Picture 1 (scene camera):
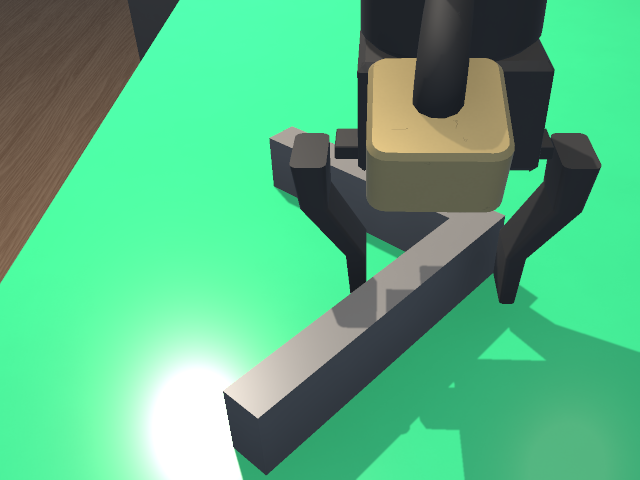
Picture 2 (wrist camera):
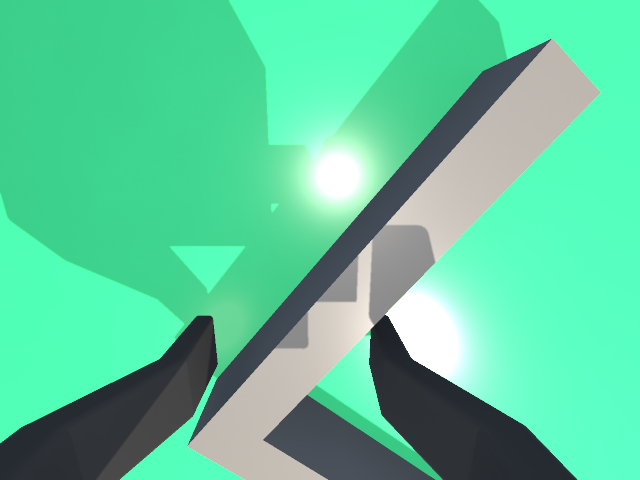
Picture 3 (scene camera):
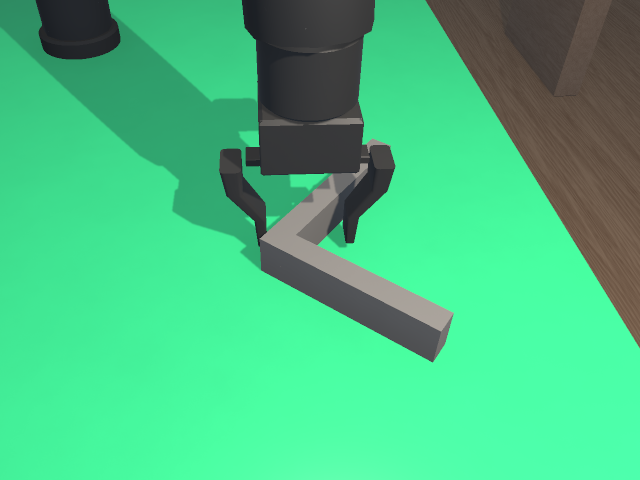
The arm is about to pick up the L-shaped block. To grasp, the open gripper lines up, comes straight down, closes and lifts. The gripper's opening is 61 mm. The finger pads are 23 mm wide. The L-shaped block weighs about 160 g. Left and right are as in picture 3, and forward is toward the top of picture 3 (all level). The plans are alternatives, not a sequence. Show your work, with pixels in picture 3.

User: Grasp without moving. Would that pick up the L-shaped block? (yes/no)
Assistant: Open fingertips: (266, 236) and (343, 233)
Their height above the table: 11 mm
Way in: clear.
The fingers overlap it by 23 mm from their tips.
Width at the pads: 40 mm
Once gripped, the pads press on it head-on.
Weight: about 160 g
Center of mass: (342, 240), 33 mm horizontally from the middle of where it's gripped
The pads can hold that.
Answer: yes

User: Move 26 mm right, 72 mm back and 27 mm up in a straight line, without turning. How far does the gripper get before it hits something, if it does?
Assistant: Path of the gripper's tip: (305, 234) to (343, 279)
Height above the table: 11 mm to 37 mm
After 9 mm, a finger hits the L-shaped block at (269, 250).
Answer: About 9 mm

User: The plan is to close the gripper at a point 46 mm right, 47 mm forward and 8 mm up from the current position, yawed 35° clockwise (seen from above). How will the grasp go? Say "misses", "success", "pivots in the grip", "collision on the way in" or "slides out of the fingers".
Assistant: Open fingertips: (329, 178) and (394, 203)
Their height above the table: 19 mm
Way in: clear.
The fingers overlap it by 14 mm from their tips.
Width at the pads: 21 mm
Once gripped, the pads press on it head-on.
Weight: about 160 g
Center of mass: (342, 240), 65 mm horizontally from the middle of where it's gripped
The pads can hold that.
Answer: success

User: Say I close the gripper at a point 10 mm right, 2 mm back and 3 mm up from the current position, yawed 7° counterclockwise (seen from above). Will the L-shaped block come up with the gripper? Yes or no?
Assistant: Open fingertips: (279, 238) and (355, 228)
Their height above the table: 14 mm
Way in: a finger hits the L-shaped block at (272, 230).
Answer: No

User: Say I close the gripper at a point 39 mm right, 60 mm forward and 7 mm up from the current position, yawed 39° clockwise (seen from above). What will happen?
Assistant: Open fingertips: (322, 169) and (383, 195)
Their height above the table: 18 mm
Way in: clear.
The fingers overlap it by 15 mm from their tips.
Width at the pads: 18 mm
Once gripped, the pads press on it head-on.
Weight: about 160 g
Center of mass: (342, 240), 73 mm horizontally from the middle of where it's gripped
The pads can hold that.
Answer: It's held firmly, and lifts cleanly.
